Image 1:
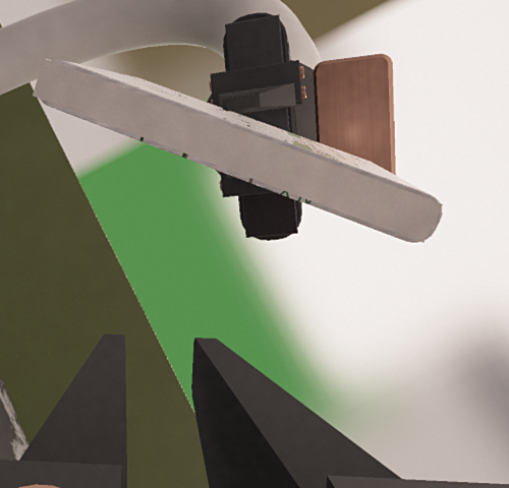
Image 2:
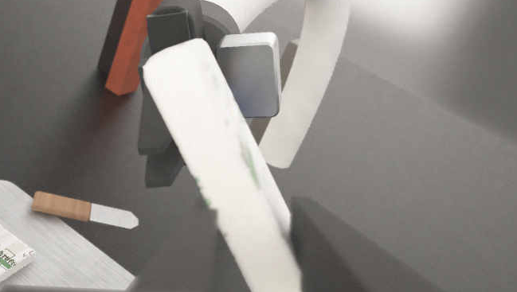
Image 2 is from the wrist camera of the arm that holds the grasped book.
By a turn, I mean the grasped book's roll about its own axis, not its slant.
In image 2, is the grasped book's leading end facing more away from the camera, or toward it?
away
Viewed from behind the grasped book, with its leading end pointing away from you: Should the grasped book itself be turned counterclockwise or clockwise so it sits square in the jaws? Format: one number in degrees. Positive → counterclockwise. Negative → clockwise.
-27.5
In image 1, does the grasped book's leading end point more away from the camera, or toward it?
toward
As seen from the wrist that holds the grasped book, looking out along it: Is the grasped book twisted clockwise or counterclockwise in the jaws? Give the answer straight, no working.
counterclockwise
